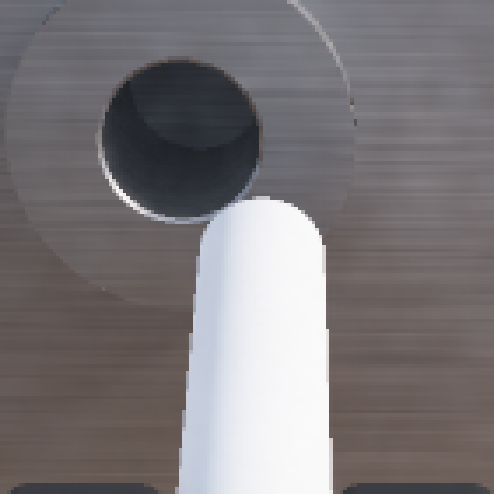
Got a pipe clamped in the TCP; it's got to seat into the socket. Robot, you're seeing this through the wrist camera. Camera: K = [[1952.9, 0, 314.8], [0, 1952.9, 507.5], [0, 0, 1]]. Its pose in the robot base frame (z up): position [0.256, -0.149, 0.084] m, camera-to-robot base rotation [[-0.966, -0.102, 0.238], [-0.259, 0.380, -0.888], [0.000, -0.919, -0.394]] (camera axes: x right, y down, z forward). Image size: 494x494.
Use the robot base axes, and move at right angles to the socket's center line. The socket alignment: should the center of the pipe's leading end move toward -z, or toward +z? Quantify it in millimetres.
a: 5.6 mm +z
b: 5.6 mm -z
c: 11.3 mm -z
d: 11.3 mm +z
a

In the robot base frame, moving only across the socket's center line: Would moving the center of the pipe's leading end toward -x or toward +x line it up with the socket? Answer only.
+x

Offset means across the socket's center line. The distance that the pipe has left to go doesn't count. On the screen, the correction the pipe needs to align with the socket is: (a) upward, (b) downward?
(a) upward

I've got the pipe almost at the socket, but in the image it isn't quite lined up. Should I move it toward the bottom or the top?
top

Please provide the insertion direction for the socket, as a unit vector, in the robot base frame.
[0.26, -0.97, 0.00]

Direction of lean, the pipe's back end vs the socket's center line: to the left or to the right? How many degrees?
1° right

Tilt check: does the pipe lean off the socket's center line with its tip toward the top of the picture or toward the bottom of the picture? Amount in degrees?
10° up

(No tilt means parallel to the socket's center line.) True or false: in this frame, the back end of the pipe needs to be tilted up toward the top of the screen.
True

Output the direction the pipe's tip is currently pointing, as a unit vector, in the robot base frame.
[0.26, -0.95, 0.17]

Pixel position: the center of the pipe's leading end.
(261, 256)

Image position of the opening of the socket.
(180, 142)

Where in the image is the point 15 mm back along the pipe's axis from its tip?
(258, 365)

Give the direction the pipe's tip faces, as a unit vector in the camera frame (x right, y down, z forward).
[-0.01, -0.55, 0.84]

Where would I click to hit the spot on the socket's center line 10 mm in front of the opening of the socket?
(170, 176)

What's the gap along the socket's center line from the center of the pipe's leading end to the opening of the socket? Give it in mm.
Can't tell exactly from nearly end-on: roughly 0 to 14 mm. A look from the side would help.

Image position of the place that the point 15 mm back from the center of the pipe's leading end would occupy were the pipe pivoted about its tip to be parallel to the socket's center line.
(255, 325)
